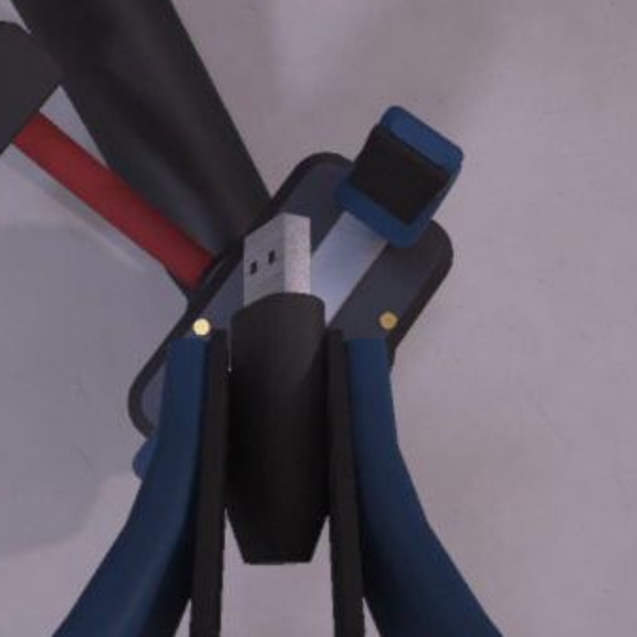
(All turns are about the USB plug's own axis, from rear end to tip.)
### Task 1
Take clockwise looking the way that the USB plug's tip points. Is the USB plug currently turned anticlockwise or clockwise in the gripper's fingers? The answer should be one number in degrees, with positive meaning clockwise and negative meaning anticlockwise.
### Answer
+29
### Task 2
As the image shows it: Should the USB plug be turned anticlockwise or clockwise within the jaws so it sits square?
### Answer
Anticlockwise
